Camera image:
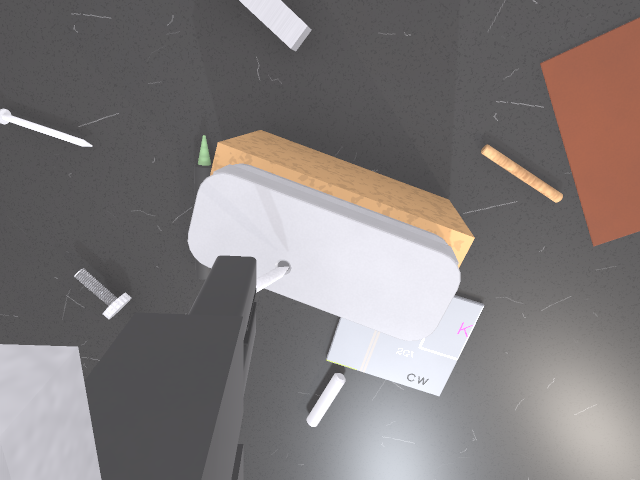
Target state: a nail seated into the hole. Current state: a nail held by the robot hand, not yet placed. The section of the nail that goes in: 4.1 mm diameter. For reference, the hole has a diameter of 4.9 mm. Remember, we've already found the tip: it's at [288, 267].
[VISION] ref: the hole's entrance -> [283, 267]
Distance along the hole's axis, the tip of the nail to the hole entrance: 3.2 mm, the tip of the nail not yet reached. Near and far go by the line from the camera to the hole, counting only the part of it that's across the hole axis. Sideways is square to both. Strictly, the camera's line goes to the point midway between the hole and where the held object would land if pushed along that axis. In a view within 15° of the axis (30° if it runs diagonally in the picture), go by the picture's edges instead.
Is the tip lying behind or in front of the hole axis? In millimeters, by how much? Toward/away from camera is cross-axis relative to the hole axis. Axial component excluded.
in front, 2.7 mm

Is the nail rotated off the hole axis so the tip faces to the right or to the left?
right

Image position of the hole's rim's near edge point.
[285, 262]

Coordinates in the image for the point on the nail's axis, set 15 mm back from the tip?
[263, 281]

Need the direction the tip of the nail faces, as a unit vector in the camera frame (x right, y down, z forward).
[0.50, -0.28, 0.82]

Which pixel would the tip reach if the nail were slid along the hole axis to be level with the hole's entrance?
[290, 263]

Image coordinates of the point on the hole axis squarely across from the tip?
[281, 270]
